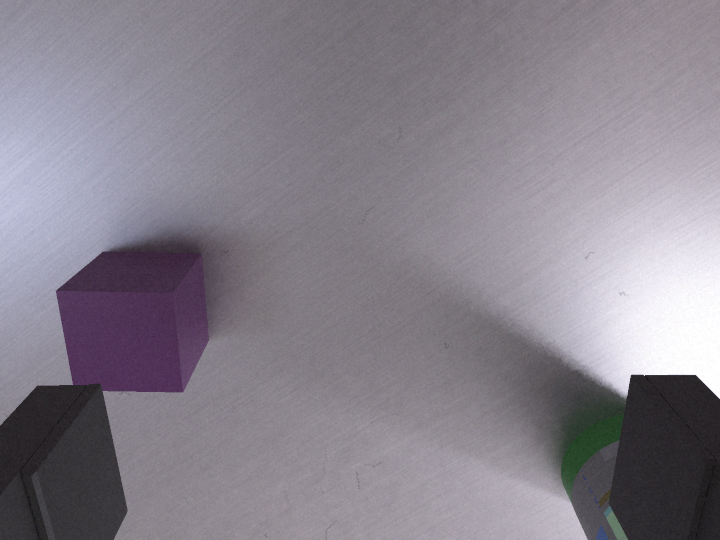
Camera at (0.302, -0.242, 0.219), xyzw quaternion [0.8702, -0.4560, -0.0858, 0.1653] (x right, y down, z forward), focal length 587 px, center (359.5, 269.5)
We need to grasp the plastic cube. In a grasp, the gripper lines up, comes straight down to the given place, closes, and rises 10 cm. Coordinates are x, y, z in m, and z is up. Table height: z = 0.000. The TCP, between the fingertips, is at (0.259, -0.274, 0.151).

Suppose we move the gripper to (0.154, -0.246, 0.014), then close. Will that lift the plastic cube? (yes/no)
yes

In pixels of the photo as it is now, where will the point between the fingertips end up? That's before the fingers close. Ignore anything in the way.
(155, 370)

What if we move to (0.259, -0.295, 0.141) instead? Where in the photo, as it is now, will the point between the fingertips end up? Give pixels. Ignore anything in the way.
(471, 467)
